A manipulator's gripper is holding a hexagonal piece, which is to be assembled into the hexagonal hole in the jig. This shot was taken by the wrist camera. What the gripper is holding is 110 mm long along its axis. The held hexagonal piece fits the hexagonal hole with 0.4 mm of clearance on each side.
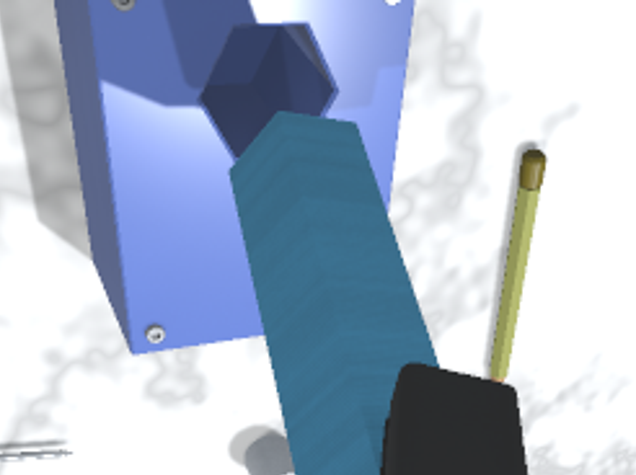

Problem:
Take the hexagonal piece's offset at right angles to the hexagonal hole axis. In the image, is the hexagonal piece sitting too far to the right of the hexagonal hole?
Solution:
No
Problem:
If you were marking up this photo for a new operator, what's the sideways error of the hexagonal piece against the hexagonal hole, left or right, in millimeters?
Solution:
Left, 5 mm
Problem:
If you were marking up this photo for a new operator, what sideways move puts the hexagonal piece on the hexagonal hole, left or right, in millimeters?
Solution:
Right, 5 mm
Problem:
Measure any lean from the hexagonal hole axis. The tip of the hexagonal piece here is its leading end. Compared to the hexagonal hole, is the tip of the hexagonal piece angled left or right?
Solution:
Right.
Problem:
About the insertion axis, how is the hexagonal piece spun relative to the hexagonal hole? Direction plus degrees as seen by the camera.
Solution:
CW 7°
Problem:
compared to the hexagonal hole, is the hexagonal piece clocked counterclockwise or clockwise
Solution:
clockwise
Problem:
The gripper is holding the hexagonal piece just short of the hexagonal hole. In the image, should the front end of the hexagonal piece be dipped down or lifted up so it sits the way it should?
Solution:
down
